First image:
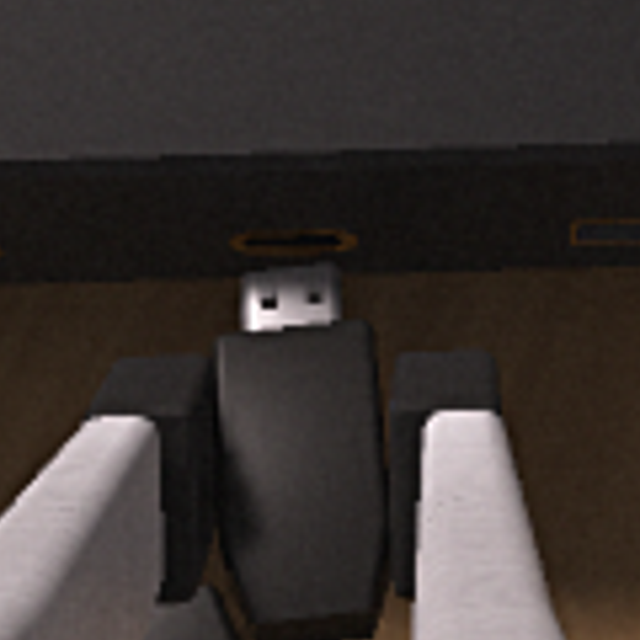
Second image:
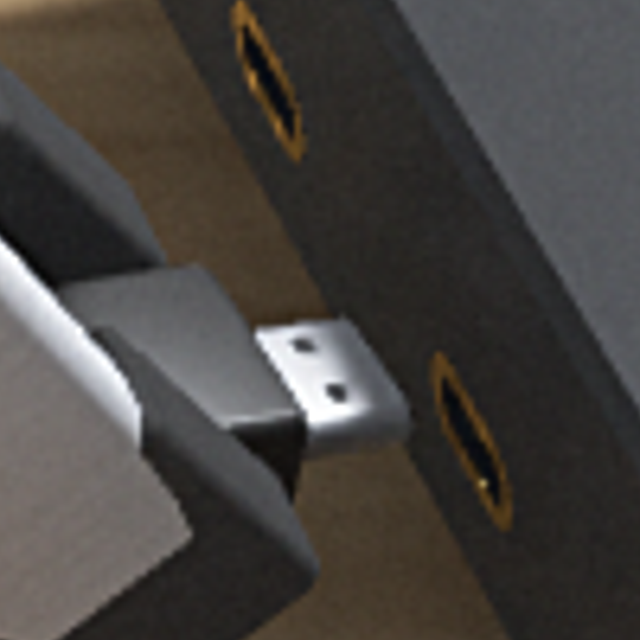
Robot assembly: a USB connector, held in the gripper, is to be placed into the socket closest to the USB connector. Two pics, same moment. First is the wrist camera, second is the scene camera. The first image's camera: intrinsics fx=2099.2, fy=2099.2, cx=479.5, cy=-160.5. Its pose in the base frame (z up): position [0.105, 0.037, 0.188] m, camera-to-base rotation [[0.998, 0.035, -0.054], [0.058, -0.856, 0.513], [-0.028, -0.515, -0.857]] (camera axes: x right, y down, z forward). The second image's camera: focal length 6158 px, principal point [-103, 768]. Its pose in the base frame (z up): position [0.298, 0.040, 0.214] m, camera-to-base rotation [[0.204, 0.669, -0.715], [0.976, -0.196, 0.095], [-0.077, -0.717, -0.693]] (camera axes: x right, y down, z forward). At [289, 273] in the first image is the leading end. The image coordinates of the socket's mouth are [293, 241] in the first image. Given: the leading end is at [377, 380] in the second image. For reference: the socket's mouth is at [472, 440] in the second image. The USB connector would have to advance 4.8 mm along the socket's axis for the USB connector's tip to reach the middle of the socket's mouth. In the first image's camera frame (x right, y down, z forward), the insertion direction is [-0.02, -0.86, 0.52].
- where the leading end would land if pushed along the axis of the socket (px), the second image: [473, 356]
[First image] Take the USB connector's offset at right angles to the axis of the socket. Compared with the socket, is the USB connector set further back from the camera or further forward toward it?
Further forward
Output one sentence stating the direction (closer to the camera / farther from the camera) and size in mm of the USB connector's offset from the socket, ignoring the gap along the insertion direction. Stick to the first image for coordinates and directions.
The USB connector is 5.7 mm closer to the camera.
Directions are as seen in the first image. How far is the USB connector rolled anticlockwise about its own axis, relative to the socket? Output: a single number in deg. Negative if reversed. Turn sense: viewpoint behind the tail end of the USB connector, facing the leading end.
-2
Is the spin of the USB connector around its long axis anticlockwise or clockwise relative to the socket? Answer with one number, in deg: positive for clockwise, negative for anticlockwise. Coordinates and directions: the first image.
2
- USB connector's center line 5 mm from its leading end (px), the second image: [283, 395]
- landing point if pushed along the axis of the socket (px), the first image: [291, 217]
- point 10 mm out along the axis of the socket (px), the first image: [290, 356]
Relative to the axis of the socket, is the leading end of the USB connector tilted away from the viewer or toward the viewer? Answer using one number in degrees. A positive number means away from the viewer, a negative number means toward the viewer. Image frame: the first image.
13
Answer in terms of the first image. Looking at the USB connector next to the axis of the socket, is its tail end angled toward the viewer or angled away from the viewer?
toward
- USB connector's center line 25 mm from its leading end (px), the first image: [310, 566]
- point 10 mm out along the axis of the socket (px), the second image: [275, 490]
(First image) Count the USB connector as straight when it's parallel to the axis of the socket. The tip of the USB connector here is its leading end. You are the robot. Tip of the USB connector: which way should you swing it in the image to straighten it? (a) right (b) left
a
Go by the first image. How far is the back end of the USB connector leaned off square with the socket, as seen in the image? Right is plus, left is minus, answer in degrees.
5°
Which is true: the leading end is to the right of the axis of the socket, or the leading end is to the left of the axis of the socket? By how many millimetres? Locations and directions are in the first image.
left, 0.2 mm
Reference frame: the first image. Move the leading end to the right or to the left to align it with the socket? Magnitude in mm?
right, 0.2 mm
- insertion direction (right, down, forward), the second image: [0.96, -0.25, 0.15]
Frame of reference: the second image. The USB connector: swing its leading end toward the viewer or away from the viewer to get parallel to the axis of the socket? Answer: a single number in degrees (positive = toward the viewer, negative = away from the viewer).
13
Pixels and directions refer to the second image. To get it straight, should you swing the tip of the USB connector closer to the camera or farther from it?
closer
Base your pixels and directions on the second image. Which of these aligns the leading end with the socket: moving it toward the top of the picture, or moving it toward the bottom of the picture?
down
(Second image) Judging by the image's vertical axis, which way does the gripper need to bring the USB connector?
Down
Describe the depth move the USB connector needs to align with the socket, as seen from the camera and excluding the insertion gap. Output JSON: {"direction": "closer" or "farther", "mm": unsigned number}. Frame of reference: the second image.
{"direction": "farther", "mm": 4.2}
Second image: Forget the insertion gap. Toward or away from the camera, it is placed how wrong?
Too much toward the camera
